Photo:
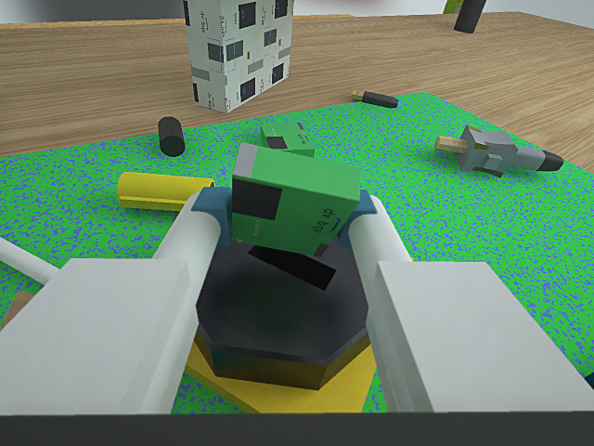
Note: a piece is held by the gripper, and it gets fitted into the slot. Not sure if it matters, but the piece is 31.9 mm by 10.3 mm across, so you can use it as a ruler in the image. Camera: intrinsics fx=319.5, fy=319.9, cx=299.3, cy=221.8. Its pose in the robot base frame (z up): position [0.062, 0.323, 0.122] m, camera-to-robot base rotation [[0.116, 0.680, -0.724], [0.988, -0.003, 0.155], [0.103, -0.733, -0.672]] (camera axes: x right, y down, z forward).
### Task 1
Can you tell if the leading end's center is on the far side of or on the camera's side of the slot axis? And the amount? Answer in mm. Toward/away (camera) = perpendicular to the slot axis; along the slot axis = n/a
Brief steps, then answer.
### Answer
Leading end at [279, 236], slot at [291, 261]
Gap along the axis ≈ 10.7 mm
Pushed straight in, it lands at [277, 255]
Its miss has a component of 4.2 px away from the camera
Scale that way ≈ 1.99 px/mm
Offset = 4.2 / 1.99 = 2.1 mm
=> 2.1 mm to the far side
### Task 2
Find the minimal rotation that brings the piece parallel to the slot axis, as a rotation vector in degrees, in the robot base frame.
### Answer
[3, -21, 0]
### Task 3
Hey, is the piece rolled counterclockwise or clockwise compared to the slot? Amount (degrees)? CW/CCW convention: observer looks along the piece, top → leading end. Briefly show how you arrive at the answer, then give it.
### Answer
Across its leading end, its midline runs from [235, 227] to [321, 244]
Matched to the slot, that would run from [242, 213] to [316, 259]
So it's rolled about 24° counterclockwise
=> 24° counterclockwise
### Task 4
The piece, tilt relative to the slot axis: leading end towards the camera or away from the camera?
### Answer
away
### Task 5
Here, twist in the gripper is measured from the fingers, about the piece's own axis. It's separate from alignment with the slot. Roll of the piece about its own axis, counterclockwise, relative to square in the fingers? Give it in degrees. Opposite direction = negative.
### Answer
-7
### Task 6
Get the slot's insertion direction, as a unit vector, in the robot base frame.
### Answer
[0.00, 0.00, -1.00]
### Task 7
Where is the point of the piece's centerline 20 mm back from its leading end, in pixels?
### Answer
[287, 209]
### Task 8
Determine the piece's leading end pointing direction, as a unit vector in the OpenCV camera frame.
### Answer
[-0.18, 0.44, 0.88]
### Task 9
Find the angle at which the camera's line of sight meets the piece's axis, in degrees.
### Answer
25
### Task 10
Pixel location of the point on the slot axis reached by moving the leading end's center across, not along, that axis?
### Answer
[294, 242]
